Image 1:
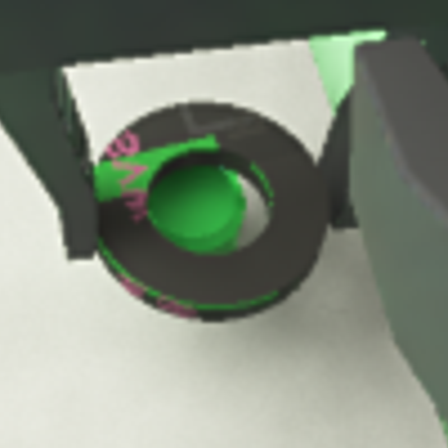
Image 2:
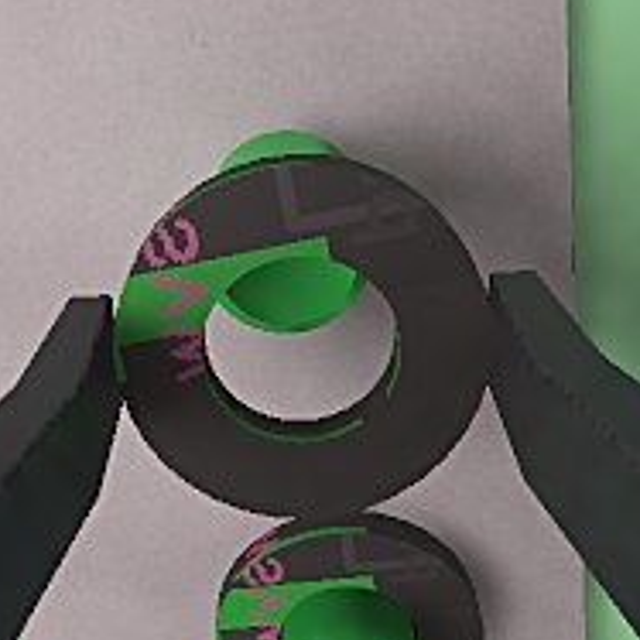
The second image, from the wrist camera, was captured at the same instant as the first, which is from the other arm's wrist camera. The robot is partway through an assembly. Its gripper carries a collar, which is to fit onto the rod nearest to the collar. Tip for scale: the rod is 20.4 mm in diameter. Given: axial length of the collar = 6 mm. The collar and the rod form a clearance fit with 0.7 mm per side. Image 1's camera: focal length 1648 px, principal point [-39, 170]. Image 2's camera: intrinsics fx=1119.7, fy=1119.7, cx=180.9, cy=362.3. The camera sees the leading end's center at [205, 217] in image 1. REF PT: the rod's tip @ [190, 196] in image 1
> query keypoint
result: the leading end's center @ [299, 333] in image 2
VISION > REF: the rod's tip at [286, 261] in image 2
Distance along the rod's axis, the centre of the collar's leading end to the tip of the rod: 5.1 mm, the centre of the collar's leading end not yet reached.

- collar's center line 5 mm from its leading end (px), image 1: [208, 203]
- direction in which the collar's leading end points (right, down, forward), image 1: [0.04, 0.54, 0.84]
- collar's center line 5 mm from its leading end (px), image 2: [300, 348]
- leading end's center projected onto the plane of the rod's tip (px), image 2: [298, 315]
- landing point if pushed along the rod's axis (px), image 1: [203, 229]

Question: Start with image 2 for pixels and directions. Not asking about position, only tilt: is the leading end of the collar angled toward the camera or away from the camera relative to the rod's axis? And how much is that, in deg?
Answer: 5° away

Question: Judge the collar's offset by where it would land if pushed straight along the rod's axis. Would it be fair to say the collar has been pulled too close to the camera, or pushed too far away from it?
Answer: pushed

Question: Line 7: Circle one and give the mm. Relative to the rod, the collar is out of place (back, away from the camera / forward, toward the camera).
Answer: Back, away from the camera, 6.9 mm

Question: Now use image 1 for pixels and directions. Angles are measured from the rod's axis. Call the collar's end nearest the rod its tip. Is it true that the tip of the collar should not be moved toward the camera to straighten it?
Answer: Yes
